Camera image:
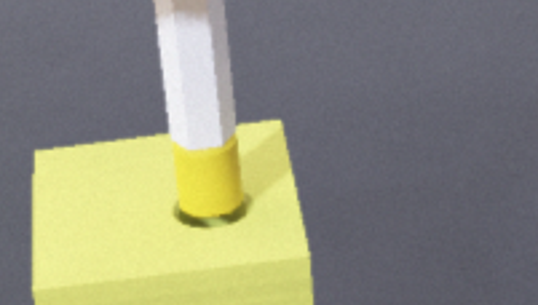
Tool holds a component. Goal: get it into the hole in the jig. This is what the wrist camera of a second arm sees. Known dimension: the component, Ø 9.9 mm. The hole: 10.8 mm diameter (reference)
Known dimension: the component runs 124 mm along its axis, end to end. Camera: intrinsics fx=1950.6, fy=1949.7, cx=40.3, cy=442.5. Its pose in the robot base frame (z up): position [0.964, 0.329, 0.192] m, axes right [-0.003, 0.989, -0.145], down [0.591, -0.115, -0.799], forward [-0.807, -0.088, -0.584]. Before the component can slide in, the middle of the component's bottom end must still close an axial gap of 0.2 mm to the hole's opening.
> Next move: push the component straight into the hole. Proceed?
Yes. It's lined up and straight, so slide it straight in.
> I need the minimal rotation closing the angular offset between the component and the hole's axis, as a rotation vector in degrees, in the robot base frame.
[0, 0, 0]
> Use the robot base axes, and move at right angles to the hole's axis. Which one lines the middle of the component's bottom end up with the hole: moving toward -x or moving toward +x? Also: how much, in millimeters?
0 mm
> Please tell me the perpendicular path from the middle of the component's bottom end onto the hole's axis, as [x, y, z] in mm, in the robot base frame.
[0.3, 0.1, 0.0]
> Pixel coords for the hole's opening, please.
(212, 207)
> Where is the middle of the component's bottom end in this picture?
(211, 205)
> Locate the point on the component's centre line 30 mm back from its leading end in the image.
(191, 27)
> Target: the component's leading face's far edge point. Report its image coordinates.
(210, 192)
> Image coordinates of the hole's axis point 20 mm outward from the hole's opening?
(200, 90)
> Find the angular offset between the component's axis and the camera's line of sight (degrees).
60 deg
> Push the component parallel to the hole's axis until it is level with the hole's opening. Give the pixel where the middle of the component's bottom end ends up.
(211, 206)
